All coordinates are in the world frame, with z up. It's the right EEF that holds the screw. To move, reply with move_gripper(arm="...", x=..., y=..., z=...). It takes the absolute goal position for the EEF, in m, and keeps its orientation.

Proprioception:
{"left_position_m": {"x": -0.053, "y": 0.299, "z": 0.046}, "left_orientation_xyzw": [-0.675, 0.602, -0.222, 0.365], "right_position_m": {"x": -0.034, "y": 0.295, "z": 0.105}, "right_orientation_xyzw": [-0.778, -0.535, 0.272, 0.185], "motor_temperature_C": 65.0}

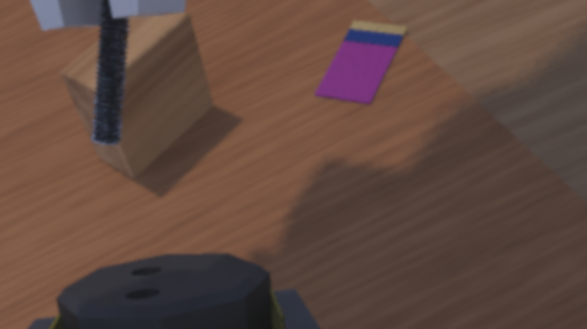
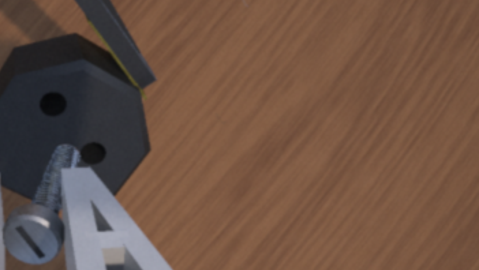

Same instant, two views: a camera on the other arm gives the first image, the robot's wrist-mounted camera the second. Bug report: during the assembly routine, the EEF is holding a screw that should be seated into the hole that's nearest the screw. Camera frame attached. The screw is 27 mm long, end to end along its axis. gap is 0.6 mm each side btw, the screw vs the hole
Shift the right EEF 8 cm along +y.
move_gripper(arm="right", x=-0.034, y=0.375, z=0.105)
